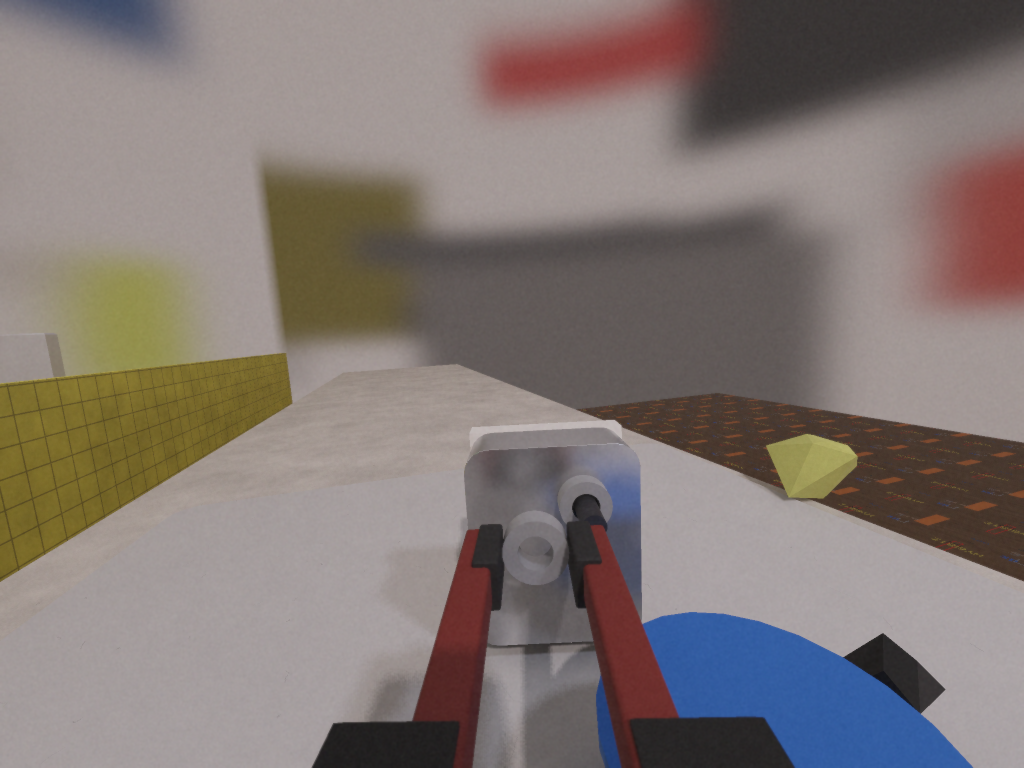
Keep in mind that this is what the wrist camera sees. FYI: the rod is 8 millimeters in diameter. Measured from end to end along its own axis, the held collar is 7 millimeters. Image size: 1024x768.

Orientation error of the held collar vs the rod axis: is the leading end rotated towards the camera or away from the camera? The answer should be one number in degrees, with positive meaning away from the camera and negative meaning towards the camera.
2
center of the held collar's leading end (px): (535, 540)
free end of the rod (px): (594, 527)
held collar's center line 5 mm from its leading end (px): (535, 549)
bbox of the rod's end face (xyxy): [581, 515, 607, 539]
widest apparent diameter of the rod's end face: 26 px
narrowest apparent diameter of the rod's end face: 24 px
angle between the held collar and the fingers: 3°
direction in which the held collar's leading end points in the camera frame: [0.05, -0.10, 0.99]
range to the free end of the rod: 13.1 cm
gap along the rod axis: 7 mm
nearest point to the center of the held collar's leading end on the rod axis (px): (599, 539)
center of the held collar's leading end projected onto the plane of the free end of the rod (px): (533, 528)
